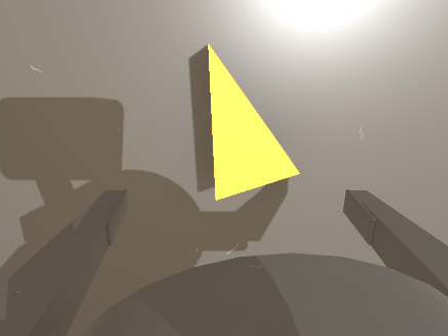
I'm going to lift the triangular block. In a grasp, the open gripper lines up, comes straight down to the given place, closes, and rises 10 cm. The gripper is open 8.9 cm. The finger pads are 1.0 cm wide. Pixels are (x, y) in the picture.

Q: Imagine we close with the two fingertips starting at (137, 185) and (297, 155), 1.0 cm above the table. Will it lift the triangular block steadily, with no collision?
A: Yes
